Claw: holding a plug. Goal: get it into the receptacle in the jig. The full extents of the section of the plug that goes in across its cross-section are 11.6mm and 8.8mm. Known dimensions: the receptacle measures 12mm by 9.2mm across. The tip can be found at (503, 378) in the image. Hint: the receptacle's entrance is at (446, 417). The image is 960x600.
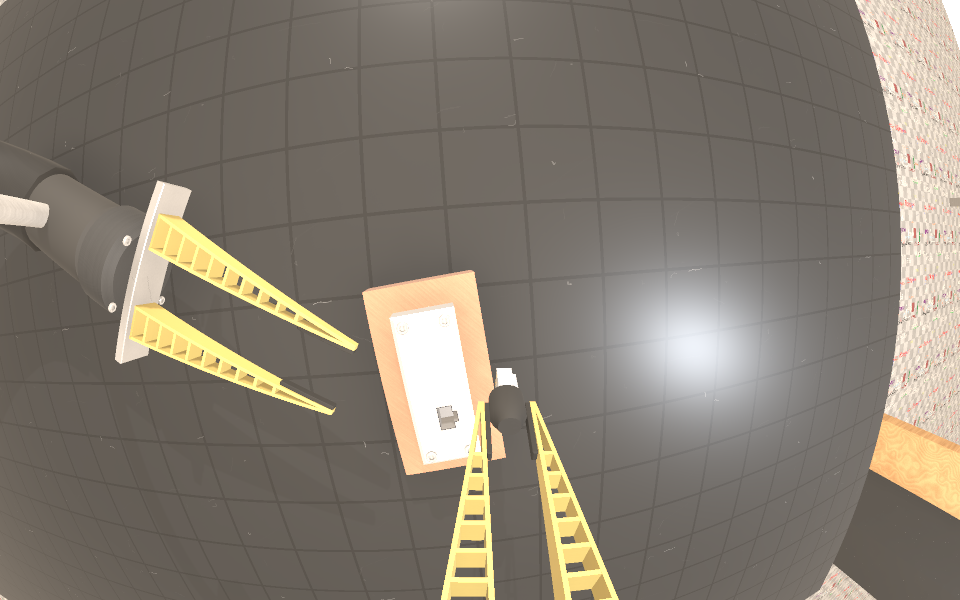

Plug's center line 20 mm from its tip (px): (506, 404)
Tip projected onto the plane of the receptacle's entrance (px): (497, 368)
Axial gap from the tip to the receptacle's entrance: 15.9 mm
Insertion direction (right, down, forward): [-0.11, -0.13, 0.99]

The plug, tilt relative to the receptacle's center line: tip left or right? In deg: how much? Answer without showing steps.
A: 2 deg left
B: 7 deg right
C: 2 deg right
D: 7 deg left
B

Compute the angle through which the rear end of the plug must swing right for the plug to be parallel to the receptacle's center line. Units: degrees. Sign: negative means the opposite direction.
7
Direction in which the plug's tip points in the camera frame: [-0.03, -0.37, 0.93]

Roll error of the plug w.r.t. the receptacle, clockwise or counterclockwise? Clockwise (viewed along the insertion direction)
Clockwise

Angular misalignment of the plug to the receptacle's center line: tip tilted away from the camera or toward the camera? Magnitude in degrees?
14 deg toward

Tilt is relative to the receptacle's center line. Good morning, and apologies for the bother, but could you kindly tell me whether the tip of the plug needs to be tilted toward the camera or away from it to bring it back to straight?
Away

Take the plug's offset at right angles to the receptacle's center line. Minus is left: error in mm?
30.7 mm

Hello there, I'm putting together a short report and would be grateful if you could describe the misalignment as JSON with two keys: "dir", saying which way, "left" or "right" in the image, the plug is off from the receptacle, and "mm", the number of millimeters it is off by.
{"dir": "right", "mm": 30.7}

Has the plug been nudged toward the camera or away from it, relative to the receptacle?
Toward it
